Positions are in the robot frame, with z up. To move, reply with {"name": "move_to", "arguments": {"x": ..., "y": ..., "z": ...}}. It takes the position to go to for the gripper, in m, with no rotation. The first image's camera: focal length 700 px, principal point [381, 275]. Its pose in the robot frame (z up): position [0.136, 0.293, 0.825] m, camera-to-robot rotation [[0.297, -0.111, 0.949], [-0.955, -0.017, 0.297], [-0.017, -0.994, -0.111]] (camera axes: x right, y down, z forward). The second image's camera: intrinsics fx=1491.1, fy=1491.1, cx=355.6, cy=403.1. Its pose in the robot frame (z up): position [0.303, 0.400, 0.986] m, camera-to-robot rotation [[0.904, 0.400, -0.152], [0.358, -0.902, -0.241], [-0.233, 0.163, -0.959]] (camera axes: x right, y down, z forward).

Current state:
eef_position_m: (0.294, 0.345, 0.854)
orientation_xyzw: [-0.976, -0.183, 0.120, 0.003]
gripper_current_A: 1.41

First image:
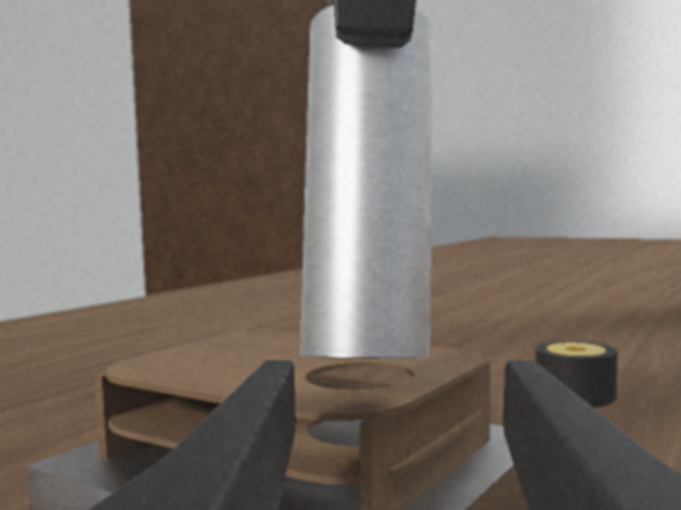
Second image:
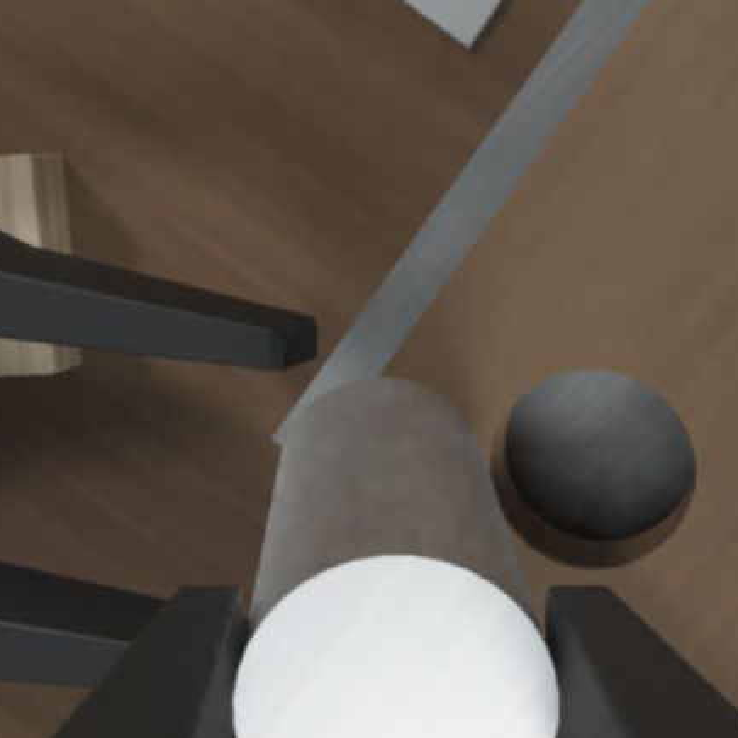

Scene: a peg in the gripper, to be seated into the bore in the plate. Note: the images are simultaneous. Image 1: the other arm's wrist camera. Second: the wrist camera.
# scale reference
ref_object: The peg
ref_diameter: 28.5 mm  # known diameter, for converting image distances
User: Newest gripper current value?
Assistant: 1.41 A

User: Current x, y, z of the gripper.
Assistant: (0.294, 0.345, 0.854)
